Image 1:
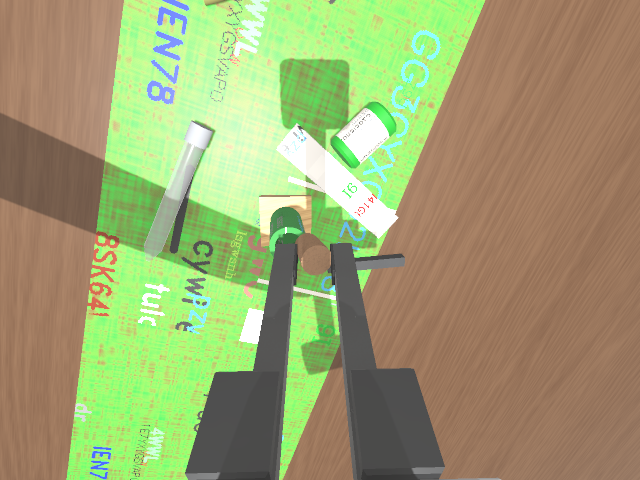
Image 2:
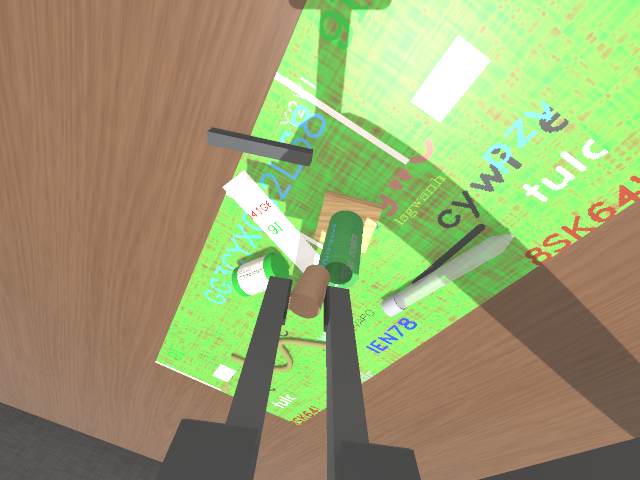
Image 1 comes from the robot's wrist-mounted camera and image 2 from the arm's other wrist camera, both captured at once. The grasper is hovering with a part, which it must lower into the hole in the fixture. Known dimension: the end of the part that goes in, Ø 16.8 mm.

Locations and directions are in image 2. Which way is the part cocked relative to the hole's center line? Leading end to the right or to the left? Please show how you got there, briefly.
Leading end at (317, 274)
20 mm back along its center line: (306, 299)
If it were straight, that would be at (311, 300)
The difference has a component of 4.7 px to the left
At about 1.89 px/mm, that's 4.7 / 1.89 = 2.5 mm
Its back end leans asin(2.5 / 20) = 7° that way, so its leading end points to the right
So: right
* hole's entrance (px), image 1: (289, 245)
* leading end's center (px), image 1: (306, 244)
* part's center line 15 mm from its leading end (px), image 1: (312, 253)
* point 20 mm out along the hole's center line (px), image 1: (290, 258)
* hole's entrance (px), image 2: (337, 273)
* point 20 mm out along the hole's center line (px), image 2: (332, 298)
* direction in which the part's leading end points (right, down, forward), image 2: [0.29, -0.55, 0.79]
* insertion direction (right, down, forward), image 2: [0.17, -0.58, 0.80]
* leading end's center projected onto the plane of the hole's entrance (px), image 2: (318, 270)
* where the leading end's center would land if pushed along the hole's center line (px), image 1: (306, 242)
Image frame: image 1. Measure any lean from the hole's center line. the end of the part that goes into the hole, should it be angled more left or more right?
right
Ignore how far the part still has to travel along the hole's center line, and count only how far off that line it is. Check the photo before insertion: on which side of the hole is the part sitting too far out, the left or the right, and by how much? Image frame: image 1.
The right, 11.2 mm
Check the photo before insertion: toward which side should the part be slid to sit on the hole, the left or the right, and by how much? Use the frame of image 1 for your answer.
The left, 11.2 mm
